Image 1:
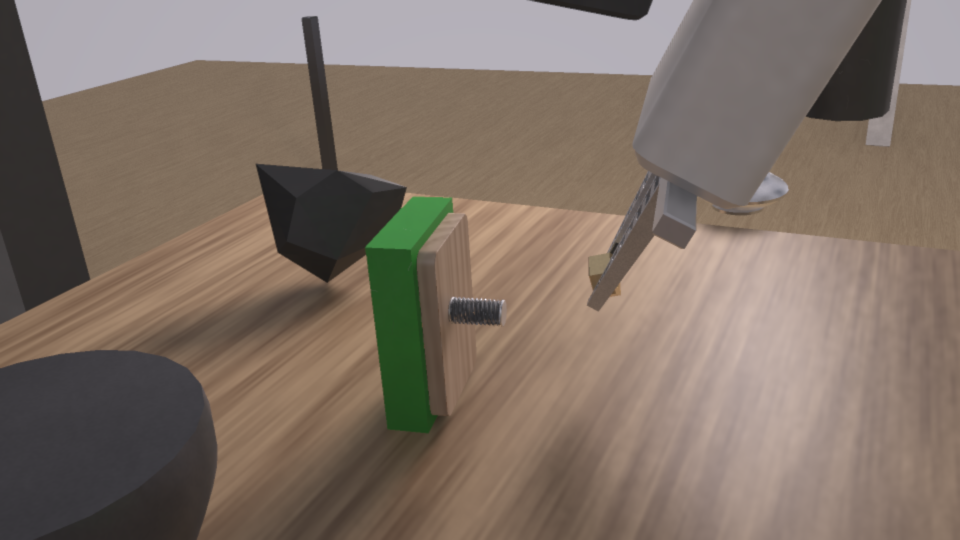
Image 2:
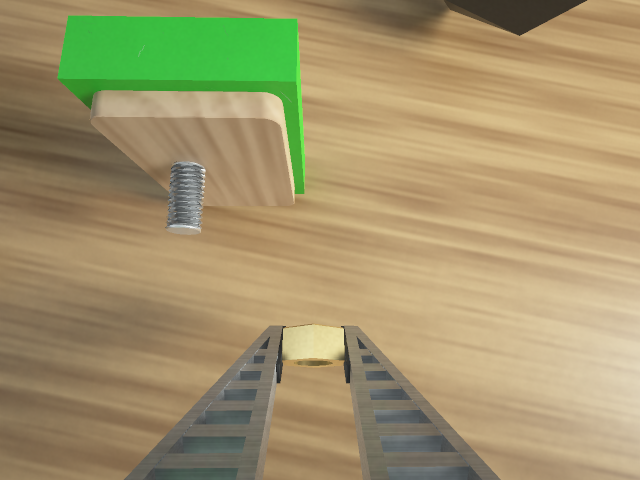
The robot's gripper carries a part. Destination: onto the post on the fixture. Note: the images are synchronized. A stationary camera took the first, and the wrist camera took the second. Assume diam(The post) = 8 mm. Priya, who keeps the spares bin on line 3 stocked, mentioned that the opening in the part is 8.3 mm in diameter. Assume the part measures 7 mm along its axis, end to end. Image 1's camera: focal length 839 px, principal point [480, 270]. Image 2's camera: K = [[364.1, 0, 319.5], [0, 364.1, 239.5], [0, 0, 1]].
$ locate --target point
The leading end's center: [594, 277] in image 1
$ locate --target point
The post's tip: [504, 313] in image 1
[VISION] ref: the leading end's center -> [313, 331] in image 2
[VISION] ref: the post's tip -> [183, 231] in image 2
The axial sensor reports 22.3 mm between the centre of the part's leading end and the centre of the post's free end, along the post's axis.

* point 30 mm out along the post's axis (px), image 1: [609, 319]
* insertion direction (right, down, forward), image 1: [-0.97, -0.05, 0.24]
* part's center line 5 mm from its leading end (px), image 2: [313, 354]
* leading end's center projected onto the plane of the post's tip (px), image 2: [313, 233]
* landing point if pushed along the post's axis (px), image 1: [524, 274]
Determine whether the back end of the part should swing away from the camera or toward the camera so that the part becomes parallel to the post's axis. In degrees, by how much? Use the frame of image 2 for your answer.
away, 14.0°
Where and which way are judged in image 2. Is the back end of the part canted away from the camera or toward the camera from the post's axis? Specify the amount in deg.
toward, 14.0°
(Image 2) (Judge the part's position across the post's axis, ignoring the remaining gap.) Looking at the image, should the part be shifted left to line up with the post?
Yes
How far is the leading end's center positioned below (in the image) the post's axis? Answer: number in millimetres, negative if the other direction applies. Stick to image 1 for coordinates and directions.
-12
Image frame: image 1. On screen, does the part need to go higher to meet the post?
No
